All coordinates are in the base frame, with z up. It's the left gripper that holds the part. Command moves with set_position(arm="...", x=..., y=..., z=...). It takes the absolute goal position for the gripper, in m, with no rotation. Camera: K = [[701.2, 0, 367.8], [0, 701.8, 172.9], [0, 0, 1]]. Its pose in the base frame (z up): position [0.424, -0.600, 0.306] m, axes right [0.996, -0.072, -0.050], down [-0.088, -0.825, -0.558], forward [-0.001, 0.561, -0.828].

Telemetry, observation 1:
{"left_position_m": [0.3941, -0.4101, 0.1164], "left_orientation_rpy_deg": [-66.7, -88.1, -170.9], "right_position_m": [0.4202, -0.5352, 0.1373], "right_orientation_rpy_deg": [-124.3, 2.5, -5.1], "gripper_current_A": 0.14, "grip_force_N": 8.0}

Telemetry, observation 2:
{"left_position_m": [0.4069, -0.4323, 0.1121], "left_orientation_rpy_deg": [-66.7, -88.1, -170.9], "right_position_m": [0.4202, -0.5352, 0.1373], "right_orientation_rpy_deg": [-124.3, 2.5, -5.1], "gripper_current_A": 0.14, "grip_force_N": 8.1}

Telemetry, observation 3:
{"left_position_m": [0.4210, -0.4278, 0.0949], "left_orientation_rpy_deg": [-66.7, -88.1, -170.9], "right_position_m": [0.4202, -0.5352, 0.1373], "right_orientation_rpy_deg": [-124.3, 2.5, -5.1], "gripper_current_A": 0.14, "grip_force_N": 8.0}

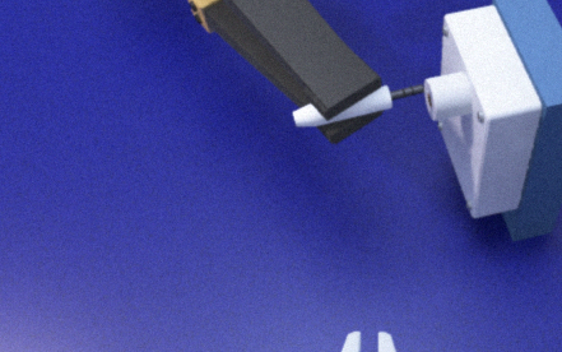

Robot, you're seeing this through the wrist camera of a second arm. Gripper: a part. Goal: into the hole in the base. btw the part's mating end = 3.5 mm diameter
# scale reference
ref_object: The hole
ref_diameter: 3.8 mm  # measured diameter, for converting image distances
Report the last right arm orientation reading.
[-124.3, 2.5, -5.1]
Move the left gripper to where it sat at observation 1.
set_position(arm="left", x=0.3941, y=-0.4101, z=0.1164)
